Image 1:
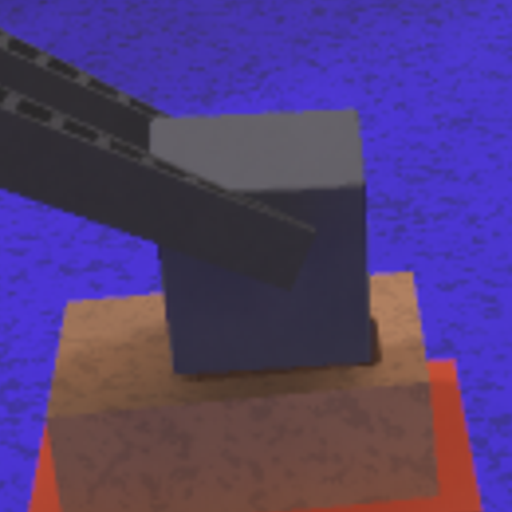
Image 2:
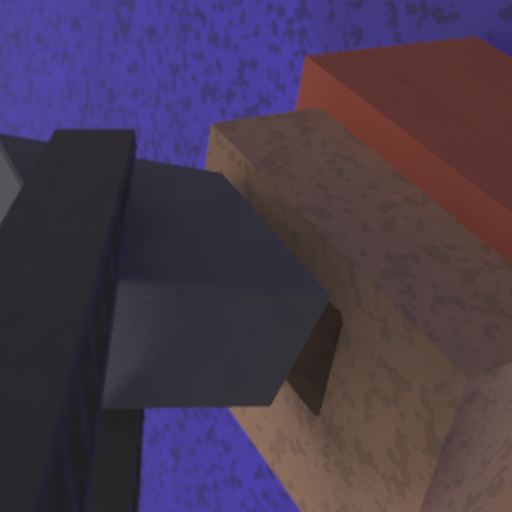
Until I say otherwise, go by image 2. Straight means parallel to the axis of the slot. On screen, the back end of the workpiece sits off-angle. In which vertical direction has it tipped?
Up

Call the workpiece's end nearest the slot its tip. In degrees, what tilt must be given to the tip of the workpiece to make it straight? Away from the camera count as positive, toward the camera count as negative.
-12°

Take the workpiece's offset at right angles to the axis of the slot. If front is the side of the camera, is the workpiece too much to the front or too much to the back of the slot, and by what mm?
Too much to the front, 6 mm.

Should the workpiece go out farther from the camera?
Yes

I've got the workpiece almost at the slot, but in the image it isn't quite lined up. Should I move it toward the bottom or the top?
bottom
